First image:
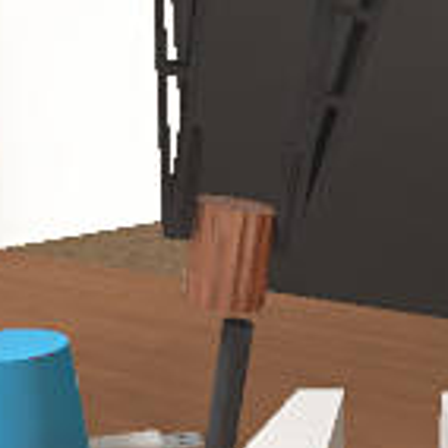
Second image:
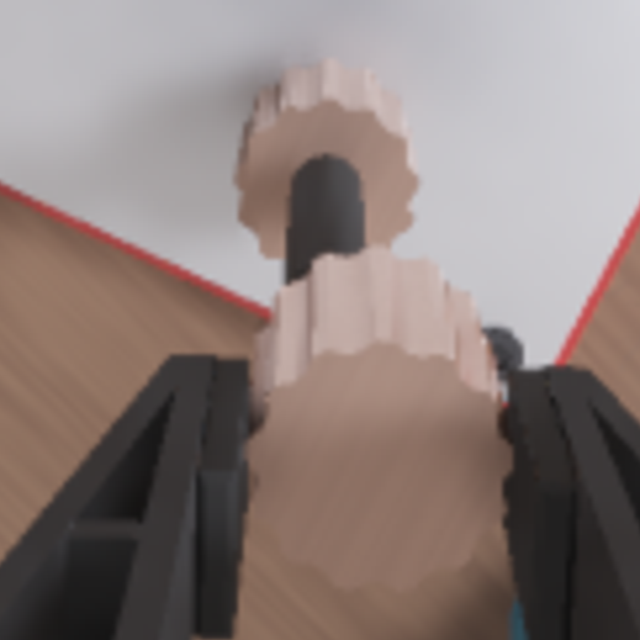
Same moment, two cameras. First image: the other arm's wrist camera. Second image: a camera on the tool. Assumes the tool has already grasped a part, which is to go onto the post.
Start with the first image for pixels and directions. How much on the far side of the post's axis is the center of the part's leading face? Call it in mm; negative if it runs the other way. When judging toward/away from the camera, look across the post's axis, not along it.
2.1

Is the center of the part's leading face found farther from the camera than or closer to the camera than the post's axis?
Farther

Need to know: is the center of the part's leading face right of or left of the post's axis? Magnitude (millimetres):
3.6 mm left

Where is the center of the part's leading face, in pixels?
(223, 300)

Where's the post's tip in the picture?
(238, 322)

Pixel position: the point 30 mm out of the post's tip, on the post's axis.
(262, 166)

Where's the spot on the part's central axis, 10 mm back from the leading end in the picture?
(230, 249)

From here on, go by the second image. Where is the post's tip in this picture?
(325, 305)

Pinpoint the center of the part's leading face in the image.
(372, 357)

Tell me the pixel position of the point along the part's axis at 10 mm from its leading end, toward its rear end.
(376, 413)

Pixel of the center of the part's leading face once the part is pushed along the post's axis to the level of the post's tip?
(371, 342)

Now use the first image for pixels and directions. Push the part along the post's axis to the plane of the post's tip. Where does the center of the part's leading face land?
(220, 316)
